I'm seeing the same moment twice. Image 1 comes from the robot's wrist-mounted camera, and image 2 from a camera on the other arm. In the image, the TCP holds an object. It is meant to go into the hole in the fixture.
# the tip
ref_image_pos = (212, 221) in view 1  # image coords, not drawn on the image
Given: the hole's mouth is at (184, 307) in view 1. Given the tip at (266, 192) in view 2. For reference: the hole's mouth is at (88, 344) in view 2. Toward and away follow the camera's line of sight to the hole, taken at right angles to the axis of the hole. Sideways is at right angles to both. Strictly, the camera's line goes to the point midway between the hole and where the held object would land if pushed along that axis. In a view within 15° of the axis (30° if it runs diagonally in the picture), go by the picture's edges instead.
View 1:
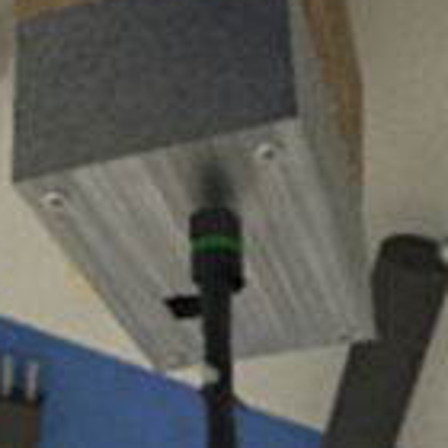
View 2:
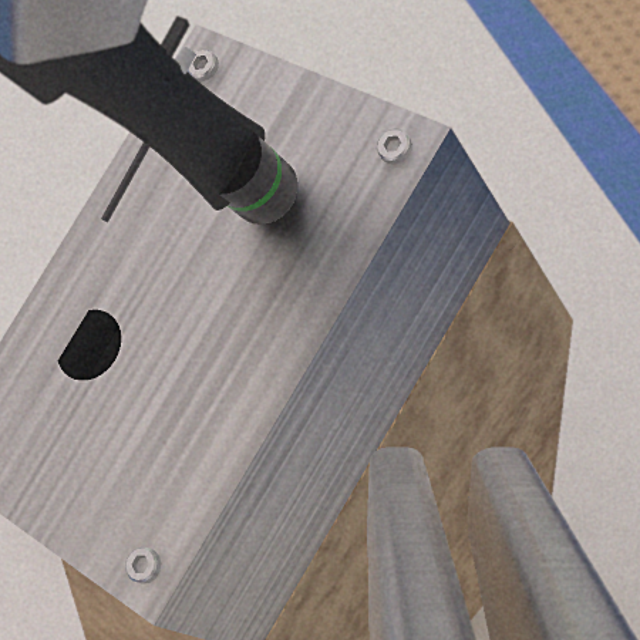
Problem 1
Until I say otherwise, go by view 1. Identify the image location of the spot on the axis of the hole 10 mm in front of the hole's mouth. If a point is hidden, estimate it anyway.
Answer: (186, 355)

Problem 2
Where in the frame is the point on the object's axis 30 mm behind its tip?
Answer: (220, 395)

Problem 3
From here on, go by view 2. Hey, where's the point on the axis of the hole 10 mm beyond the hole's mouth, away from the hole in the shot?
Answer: (50, 321)

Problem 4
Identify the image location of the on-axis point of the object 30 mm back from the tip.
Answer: (155, 97)

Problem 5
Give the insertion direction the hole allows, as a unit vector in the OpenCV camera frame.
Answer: [0.40, 0.32, 0.86]

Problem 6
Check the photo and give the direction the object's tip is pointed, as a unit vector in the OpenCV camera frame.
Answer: [0.44, 0.28, 0.85]

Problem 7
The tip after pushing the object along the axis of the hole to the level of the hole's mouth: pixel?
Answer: (272, 198)

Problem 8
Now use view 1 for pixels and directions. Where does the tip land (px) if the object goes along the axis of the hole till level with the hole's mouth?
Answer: (211, 210)

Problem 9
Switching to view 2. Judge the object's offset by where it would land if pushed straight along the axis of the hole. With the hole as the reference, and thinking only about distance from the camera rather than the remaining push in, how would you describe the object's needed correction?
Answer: Further from the camera

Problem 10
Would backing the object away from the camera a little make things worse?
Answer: No

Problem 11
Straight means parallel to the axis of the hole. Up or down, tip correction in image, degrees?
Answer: Down 3°

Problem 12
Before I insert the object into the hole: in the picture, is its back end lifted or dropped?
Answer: Dropped

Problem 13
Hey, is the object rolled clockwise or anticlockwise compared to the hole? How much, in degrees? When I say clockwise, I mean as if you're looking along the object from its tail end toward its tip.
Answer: Anticlockwise, 1°

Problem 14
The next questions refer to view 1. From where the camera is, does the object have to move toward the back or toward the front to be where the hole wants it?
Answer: back
